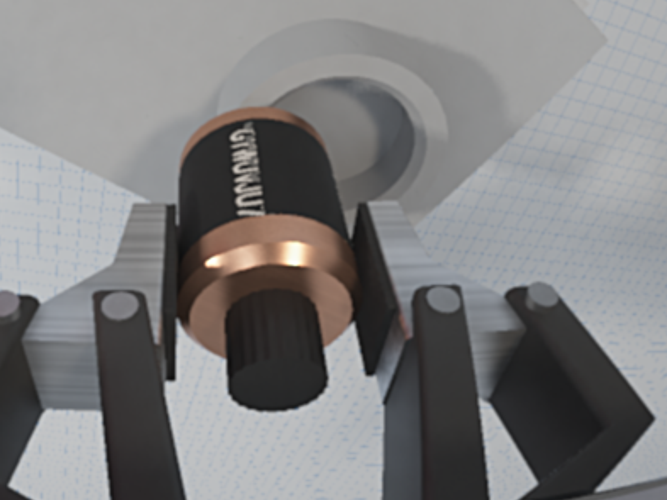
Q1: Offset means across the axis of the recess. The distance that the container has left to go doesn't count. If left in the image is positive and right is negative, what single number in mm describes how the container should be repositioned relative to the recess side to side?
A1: -15.9 mm
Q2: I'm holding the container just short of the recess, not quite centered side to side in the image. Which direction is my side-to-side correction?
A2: Rightward.
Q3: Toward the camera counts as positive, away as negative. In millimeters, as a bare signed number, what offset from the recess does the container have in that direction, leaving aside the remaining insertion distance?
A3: 5.2
